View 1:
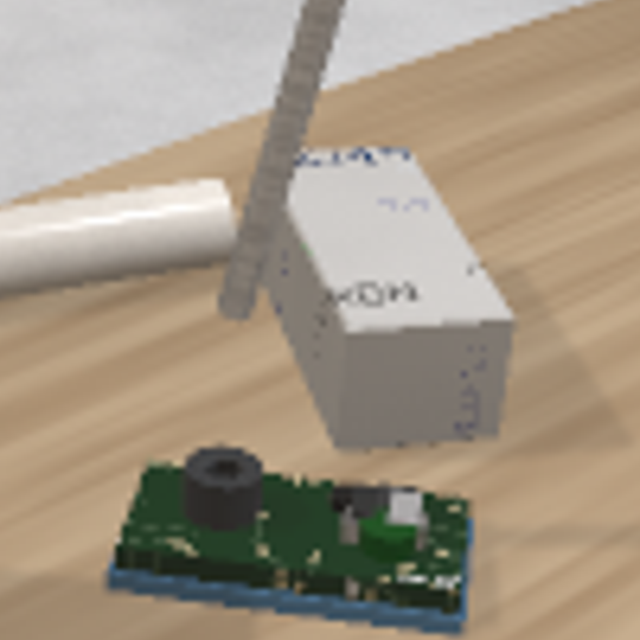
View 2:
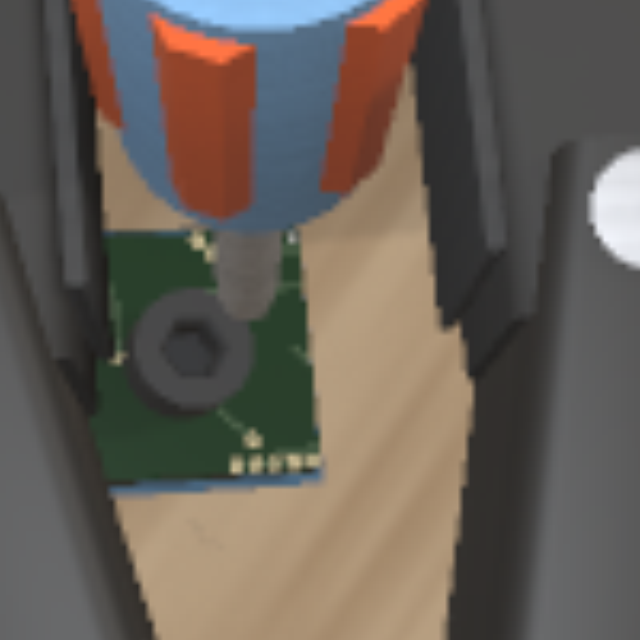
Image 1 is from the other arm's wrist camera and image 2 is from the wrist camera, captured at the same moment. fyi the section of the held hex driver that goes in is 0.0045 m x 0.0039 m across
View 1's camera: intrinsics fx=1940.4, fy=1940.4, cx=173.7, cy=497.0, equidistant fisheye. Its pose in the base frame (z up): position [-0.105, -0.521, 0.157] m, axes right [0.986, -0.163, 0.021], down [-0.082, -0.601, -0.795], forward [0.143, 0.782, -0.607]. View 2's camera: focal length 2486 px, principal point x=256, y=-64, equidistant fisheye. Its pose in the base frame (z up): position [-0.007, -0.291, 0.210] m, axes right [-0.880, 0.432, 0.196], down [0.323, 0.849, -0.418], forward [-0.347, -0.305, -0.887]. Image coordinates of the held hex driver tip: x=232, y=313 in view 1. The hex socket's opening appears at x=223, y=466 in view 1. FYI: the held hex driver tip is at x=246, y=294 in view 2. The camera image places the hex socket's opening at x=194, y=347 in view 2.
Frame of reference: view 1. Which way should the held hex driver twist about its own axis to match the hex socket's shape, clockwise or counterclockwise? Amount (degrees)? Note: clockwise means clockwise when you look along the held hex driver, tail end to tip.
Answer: Hard to tell from this view: probably between 11 degrees clockwise and 18 degrees counterclockwise. A closer look or another angle would help.
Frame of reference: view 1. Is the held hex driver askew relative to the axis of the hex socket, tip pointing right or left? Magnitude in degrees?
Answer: left, 12 degrees
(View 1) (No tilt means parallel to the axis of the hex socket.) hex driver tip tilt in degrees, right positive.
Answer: -12
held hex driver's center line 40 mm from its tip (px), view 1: x=322, y=9
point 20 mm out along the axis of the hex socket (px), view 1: x=232, y=327
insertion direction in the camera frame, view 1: [-0.04, 0.84, 0.54]
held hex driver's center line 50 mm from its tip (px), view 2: x=250, y=159
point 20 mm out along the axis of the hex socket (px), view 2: x=242, y=299
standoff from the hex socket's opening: 22 mm
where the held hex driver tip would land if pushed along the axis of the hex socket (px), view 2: x=194, y=347
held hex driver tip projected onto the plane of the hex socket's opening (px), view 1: x=224, y=466
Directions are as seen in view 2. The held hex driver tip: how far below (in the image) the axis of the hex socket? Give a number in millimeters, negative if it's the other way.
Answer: 0
